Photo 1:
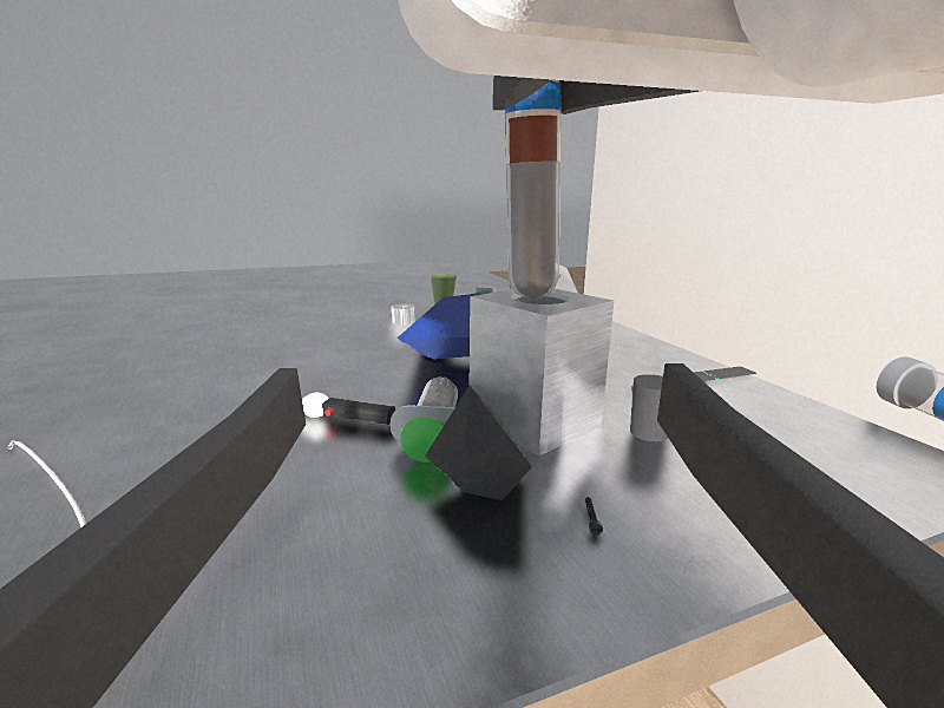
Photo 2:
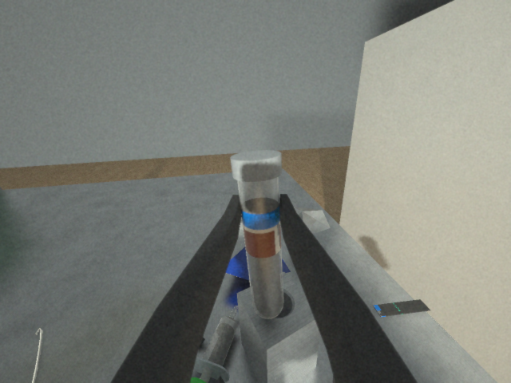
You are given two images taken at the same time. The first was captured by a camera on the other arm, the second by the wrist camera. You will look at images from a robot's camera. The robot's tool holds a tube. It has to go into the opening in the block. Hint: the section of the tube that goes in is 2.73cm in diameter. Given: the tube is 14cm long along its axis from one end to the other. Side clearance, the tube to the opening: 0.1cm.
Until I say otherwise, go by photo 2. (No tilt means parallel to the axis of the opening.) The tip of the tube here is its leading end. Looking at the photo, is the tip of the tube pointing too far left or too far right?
It's pointing too far right.
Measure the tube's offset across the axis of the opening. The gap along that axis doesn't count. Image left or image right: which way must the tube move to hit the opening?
Image right
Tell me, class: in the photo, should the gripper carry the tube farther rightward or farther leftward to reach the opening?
It should carry it farther rightward.
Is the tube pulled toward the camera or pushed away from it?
pulled
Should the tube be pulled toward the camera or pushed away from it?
pushed
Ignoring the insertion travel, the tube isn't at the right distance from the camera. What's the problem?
It's too close to the camera.
